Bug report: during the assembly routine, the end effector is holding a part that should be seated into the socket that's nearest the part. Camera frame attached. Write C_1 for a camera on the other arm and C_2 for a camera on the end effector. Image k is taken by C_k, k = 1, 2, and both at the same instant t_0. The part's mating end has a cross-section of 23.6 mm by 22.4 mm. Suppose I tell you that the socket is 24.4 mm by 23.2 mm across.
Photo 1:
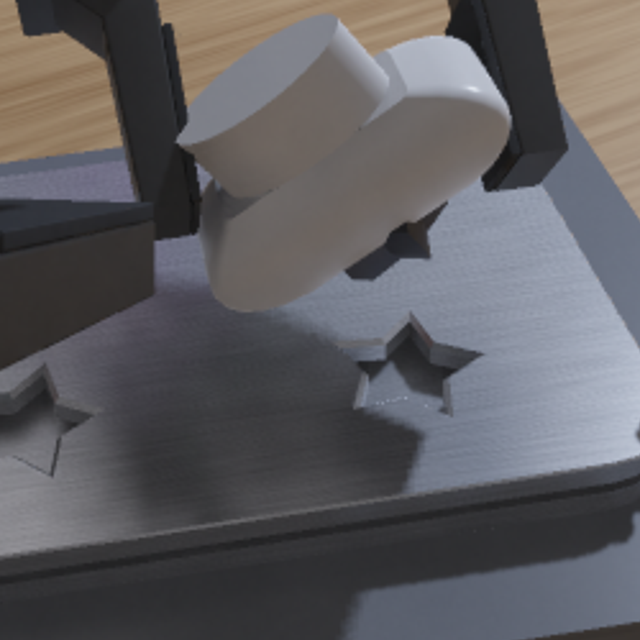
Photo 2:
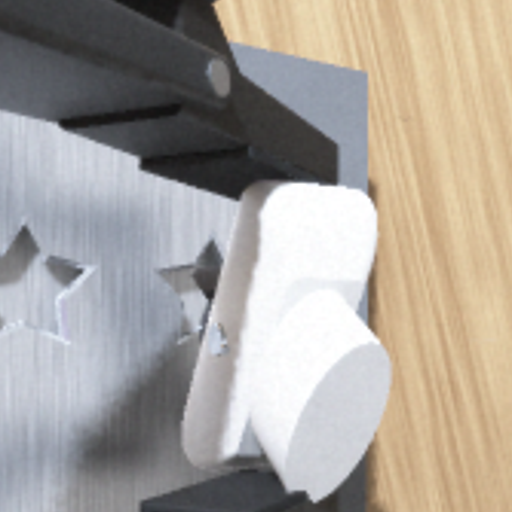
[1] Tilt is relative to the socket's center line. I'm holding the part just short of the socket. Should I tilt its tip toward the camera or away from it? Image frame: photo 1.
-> Toward the camera.

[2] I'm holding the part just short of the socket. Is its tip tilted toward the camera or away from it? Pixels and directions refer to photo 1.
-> Away from the camera.

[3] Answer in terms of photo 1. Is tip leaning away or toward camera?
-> away

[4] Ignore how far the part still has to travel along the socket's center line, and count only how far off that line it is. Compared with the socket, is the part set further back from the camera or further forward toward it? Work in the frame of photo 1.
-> Further back

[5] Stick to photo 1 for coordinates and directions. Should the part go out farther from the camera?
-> No

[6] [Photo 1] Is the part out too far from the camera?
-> Yes

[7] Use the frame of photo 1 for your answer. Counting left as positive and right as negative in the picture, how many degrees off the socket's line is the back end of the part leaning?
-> 32°

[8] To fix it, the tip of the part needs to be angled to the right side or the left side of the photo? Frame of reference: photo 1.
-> It needs to be angled to the left side.

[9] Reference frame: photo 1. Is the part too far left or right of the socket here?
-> left

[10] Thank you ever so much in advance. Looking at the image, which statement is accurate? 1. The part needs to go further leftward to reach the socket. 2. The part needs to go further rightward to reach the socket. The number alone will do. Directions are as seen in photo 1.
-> 2
